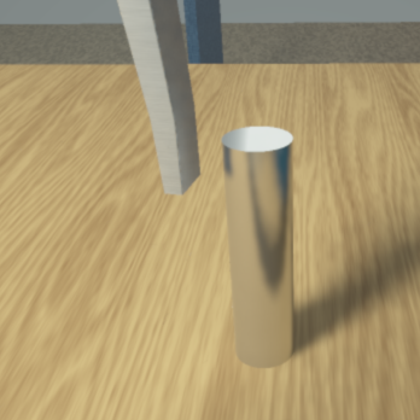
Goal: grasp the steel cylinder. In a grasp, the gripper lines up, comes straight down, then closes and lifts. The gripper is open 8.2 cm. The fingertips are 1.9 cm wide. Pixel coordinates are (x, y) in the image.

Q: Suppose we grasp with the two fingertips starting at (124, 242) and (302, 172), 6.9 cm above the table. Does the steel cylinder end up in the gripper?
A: Yes.
